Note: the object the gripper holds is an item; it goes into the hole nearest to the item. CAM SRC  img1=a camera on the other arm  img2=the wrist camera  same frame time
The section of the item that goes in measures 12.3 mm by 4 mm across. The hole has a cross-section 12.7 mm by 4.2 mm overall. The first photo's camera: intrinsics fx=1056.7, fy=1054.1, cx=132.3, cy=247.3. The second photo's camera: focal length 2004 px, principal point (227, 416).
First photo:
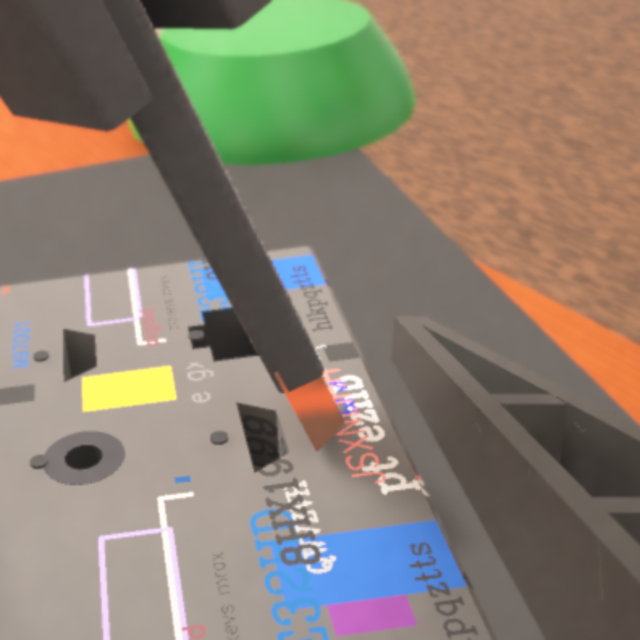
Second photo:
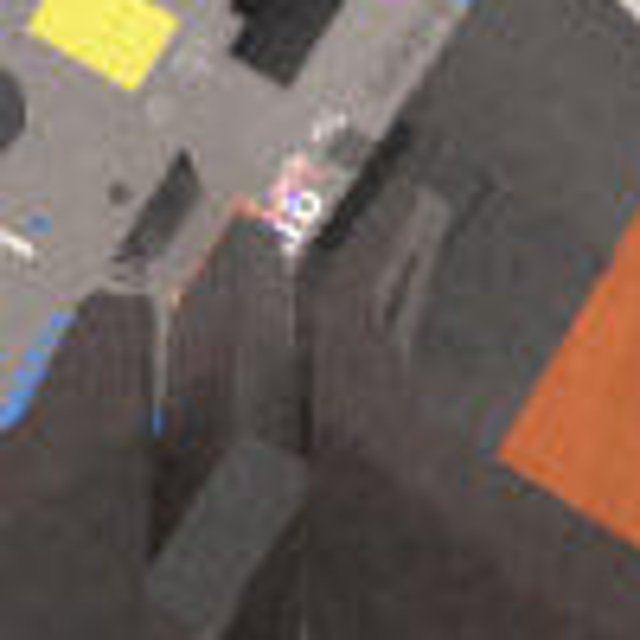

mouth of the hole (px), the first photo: (263, 433)
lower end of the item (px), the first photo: (319, 410)
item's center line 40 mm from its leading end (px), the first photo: (161, 108)
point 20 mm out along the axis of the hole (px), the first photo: (252, 275)
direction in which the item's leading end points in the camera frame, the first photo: [0.44, 0.76, 0.47]
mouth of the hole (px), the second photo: (163, 217)
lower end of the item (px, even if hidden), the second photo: (227, 253)
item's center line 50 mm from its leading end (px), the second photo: (226, 438)
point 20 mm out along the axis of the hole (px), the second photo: (233, 307)
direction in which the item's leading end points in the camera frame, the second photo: [0.00, -0.32, 0.95]
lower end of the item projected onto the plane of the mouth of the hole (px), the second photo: (220, 245)
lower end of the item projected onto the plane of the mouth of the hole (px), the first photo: (320, 424)

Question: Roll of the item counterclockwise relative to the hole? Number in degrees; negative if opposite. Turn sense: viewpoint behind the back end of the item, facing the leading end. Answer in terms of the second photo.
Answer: 2

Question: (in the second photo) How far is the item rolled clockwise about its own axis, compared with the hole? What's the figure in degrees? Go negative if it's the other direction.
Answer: -2

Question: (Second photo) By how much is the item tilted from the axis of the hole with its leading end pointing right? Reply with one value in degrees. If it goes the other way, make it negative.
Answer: 18

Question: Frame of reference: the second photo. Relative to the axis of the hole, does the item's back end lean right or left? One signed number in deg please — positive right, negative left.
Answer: -18

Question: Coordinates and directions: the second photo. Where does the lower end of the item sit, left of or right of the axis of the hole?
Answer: right

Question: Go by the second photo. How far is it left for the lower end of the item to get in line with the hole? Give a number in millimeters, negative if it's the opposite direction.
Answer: 5

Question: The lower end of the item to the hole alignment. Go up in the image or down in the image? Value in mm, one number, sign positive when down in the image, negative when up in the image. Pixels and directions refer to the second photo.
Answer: -3

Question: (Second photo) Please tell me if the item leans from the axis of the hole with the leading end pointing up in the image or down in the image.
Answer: down

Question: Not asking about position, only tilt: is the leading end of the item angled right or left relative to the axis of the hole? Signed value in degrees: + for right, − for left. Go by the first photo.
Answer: 19

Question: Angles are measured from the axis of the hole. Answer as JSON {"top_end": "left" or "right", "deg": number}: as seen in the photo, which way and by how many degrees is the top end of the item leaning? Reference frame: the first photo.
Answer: {"top_end": "left", "deg": 19}
